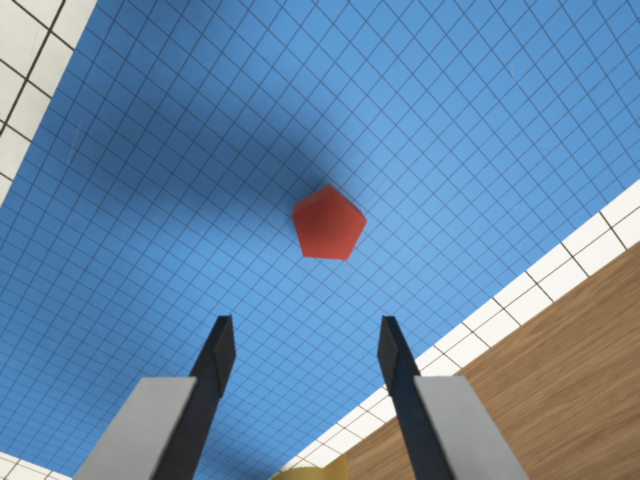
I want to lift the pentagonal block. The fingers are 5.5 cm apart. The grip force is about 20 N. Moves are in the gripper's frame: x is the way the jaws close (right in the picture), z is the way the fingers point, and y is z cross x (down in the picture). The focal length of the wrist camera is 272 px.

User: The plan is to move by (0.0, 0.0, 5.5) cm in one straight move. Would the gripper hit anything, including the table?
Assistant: No
